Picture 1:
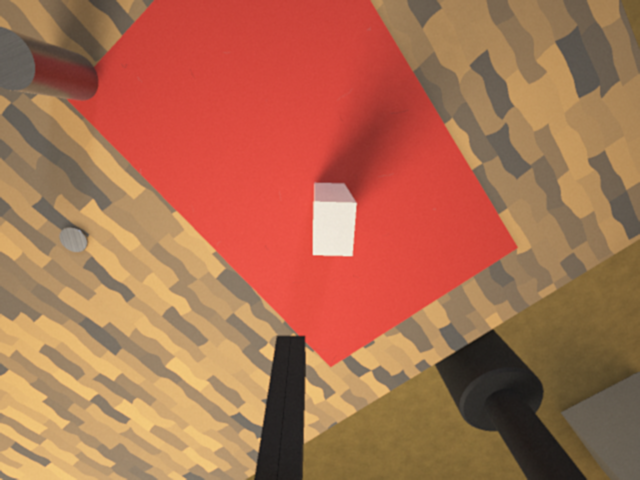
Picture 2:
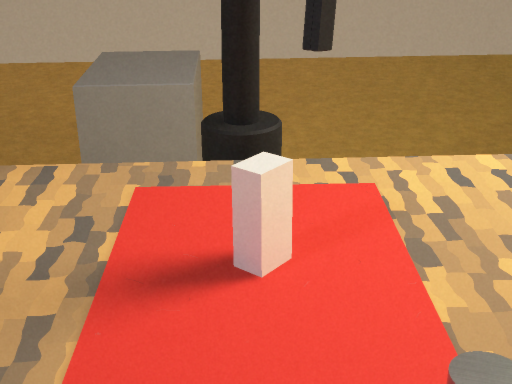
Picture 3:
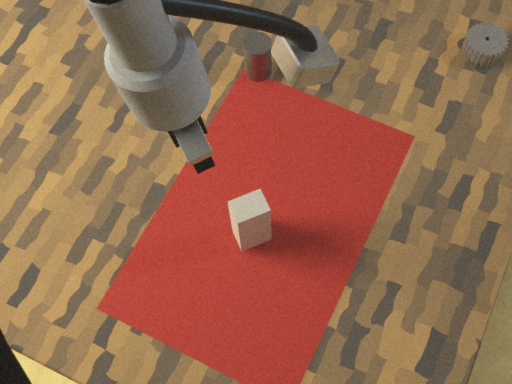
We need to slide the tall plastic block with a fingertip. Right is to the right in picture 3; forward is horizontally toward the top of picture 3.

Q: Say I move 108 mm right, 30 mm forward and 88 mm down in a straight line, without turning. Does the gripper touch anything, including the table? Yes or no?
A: No
